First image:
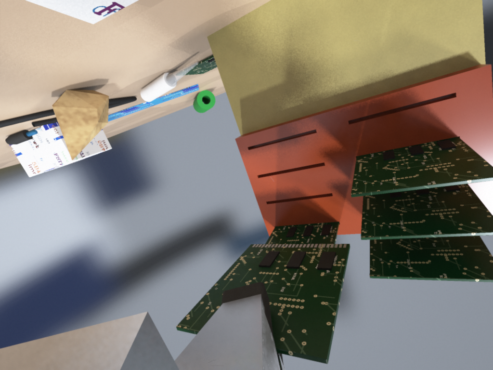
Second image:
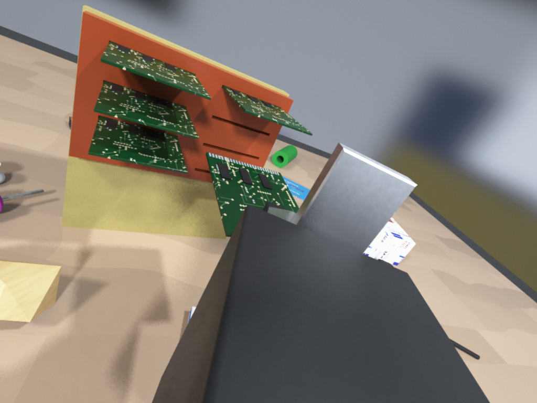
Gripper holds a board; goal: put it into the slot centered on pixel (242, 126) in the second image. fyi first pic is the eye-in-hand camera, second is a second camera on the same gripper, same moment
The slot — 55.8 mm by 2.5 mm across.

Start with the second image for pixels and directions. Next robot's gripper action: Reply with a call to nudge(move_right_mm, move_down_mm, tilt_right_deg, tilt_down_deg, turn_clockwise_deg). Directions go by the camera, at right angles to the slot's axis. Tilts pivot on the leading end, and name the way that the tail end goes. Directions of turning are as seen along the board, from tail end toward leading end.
nudge(18.6, 3.5, 4, -7, -2)
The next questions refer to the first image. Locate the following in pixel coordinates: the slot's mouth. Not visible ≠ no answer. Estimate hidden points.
(297, 199)
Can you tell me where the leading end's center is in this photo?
(295, 245)
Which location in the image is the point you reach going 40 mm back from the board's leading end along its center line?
(268, 291)
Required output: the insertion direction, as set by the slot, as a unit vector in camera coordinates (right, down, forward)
[0.41, -0.40, 0.82]
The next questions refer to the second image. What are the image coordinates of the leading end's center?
(245, 163)
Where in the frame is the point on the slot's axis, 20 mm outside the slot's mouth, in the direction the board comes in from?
(249, 135)
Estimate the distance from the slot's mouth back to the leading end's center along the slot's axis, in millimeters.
70.1 mm
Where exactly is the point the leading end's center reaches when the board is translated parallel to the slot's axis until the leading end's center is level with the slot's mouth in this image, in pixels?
(221, 125)
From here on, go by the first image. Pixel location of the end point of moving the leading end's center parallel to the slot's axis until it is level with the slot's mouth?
(318, 190)
